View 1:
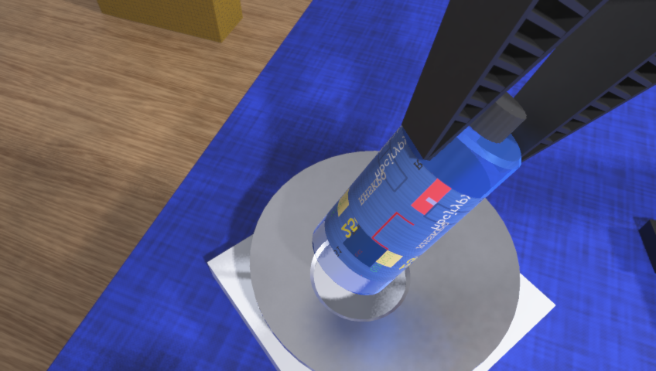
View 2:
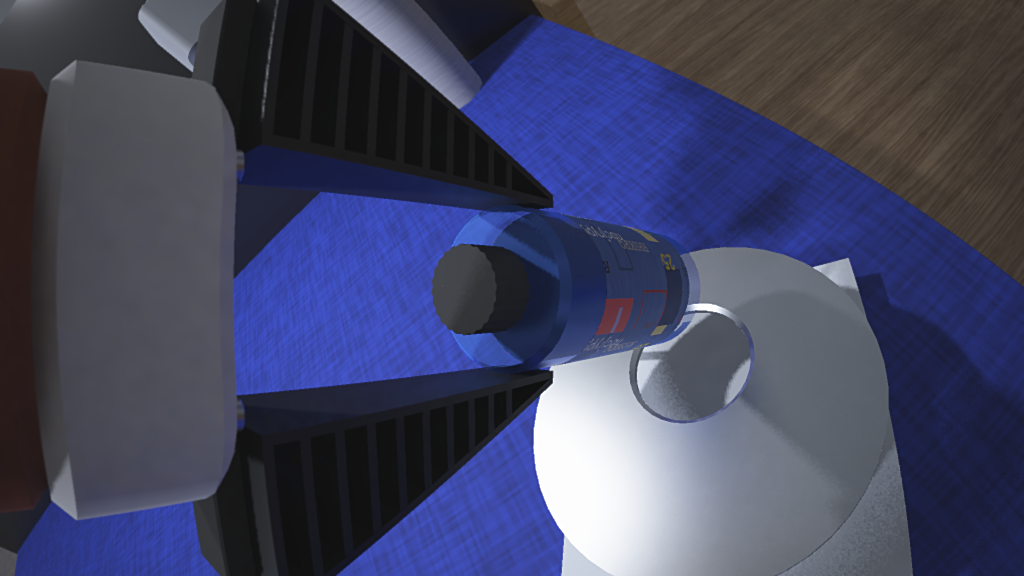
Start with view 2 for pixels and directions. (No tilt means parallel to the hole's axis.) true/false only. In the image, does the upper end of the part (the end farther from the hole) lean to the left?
true
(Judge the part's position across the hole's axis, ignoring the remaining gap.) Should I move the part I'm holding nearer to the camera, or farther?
I should move it nearer.
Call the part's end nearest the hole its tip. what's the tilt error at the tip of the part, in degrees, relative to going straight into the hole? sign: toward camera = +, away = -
-24.7°
